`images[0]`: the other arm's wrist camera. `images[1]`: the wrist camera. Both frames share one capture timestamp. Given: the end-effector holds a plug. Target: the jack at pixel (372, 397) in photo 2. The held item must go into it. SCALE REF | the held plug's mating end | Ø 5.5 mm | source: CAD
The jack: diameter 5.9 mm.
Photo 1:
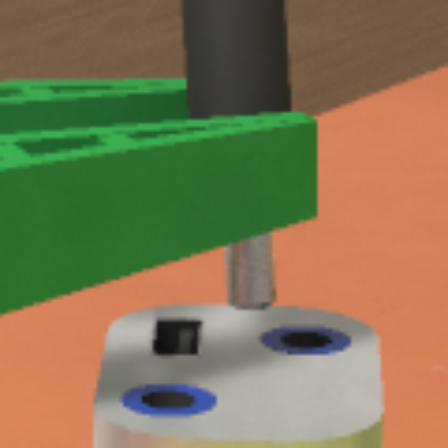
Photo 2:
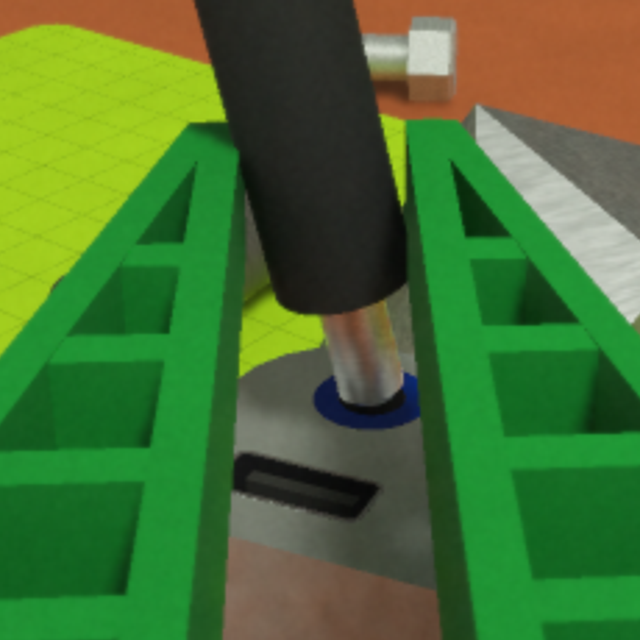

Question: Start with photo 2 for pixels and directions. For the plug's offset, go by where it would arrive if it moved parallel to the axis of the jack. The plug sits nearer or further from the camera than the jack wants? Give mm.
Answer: Nearer, 6.8 mm.

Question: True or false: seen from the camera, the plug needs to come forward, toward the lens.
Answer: False

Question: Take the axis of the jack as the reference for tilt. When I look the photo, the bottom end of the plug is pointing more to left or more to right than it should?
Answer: right

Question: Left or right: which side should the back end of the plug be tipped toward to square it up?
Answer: Right
